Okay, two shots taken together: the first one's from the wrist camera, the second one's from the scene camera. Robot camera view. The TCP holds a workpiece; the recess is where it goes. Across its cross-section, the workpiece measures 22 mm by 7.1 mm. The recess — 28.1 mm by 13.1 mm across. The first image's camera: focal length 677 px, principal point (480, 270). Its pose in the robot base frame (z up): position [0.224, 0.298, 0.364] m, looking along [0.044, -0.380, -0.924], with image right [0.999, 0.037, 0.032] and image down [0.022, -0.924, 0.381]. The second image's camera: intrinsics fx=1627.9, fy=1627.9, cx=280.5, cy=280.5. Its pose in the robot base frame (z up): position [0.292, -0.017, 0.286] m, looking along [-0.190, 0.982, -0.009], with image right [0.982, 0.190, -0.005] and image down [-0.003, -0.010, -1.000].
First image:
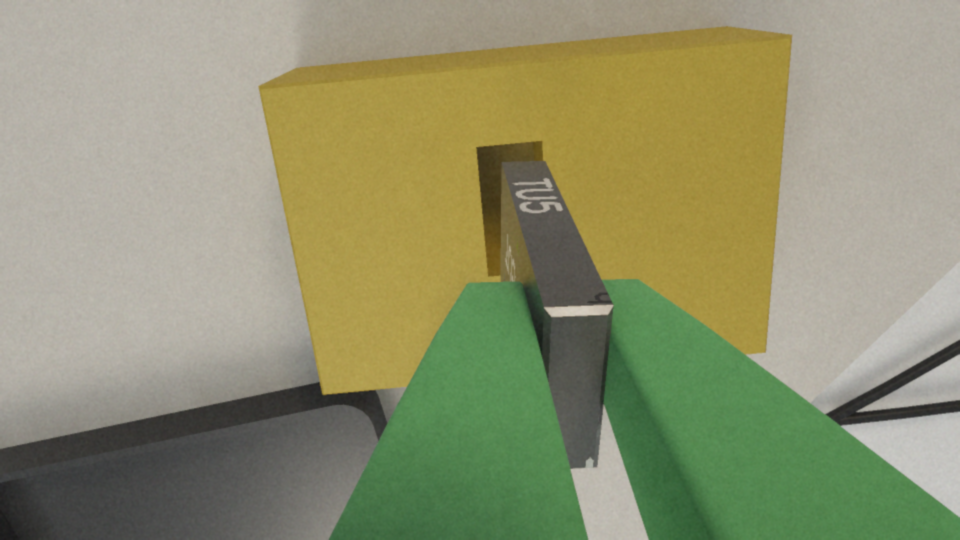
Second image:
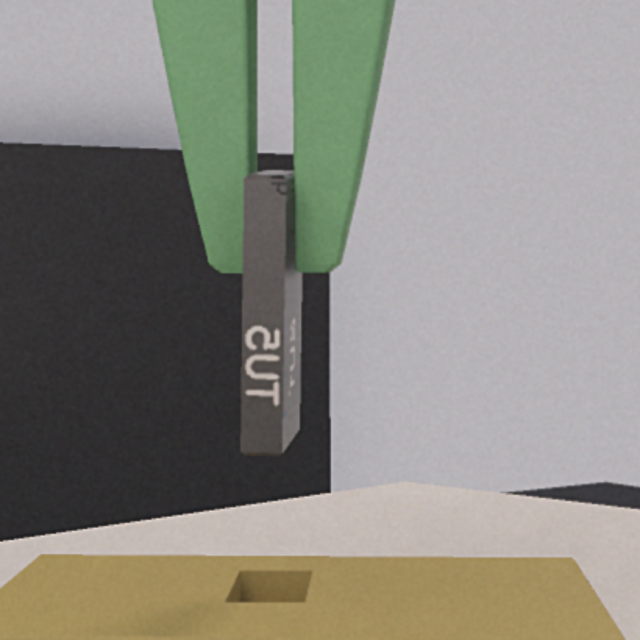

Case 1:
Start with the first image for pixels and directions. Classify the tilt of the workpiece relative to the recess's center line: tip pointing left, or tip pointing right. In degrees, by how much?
0°
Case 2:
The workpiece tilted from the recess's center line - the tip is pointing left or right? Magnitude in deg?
0°
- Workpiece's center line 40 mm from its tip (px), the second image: (274, 215)
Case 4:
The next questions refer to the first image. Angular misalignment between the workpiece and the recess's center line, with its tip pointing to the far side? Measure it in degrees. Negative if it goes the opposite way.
-5
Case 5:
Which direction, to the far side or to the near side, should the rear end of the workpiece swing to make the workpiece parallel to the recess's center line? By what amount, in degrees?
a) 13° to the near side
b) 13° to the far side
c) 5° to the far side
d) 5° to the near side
d
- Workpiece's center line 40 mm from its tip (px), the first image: (562, 357)
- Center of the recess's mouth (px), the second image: (270, 585)
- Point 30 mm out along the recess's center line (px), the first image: (528, 266)
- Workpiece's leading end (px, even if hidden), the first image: (521, 222)
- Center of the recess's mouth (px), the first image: (514, 211)
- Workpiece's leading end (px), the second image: (271, 443)
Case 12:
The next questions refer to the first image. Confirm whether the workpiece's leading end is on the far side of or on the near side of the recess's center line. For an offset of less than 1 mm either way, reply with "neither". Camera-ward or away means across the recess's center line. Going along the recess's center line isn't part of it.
Near side
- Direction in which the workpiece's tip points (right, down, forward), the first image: [-0.07, -0.46, 0.88]
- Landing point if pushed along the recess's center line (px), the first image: (511, 185)
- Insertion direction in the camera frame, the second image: [0.01, 1.00, 0.01]
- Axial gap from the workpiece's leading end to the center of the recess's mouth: 23.8 mm
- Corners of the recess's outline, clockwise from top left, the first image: (476, 146), (542, 140), (549, 270), (488, 276)
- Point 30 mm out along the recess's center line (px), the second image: (270, 411)
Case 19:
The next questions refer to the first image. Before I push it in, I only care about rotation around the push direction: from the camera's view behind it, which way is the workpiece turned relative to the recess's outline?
Clockwise
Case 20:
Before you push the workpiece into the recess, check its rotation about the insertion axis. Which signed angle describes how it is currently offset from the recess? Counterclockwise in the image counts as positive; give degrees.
-5°
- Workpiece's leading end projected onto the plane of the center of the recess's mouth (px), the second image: (271, 579)
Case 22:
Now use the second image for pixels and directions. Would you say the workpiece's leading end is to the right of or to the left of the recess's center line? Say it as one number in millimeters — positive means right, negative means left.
0.2
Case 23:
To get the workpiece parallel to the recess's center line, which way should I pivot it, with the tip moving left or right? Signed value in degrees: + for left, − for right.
-1
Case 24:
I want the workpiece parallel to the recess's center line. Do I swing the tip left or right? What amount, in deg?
Right, 1°
